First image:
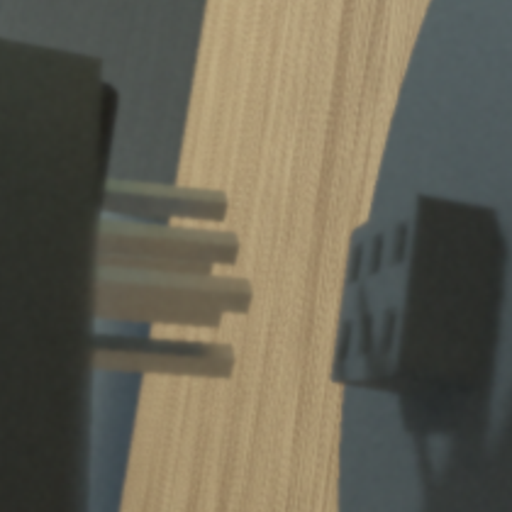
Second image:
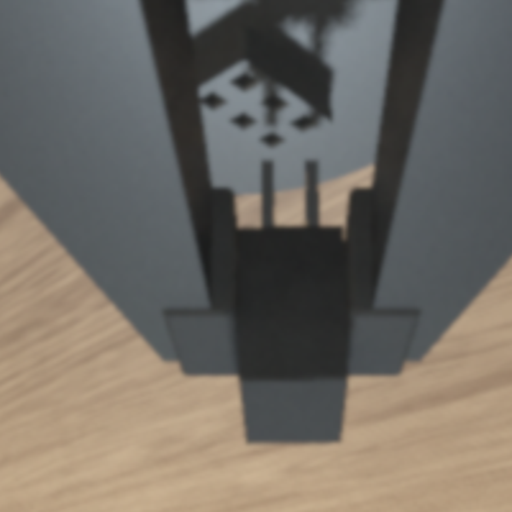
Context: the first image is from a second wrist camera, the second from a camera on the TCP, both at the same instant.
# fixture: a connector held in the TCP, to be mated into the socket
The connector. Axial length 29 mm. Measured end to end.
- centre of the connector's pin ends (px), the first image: [227, 280]
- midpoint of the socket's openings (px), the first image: [370, 294]
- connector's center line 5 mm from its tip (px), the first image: [152, 274]
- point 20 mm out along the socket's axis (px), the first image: [50, 235]
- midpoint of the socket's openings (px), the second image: [259, 112]
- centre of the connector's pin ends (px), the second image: [289, 193]
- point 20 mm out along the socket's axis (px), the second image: [257, 268]
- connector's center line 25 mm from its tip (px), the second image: [293, 378]
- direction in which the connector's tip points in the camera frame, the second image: [-0.02, -0.93, 0.37]
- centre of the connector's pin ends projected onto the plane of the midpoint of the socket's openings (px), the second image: [289, 132]
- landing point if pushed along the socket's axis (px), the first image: [349, 303]
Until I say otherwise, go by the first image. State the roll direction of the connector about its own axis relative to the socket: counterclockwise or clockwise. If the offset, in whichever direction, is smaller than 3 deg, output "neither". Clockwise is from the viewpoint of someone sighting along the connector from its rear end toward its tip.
clockwise
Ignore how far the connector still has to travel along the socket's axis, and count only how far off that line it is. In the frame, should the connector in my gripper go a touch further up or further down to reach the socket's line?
up
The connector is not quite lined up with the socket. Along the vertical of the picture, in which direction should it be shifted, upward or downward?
Upward
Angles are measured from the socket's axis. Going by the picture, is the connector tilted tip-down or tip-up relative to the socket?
tip-up
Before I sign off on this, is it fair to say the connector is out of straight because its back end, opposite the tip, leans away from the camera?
No
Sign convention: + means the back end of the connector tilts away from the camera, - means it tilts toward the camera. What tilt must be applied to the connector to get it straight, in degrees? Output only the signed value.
+6.2
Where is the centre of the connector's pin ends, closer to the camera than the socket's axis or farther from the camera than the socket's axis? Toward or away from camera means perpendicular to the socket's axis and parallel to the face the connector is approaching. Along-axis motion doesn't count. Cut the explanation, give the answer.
farther
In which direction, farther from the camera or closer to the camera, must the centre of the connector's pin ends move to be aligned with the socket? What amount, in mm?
closer, 5.3 mm
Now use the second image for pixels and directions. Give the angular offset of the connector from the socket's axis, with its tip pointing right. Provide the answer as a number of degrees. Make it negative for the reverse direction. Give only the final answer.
-0.7
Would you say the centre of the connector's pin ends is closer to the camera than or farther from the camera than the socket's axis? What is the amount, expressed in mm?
farther, 3.9 mm
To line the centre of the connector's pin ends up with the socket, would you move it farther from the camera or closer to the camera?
closer
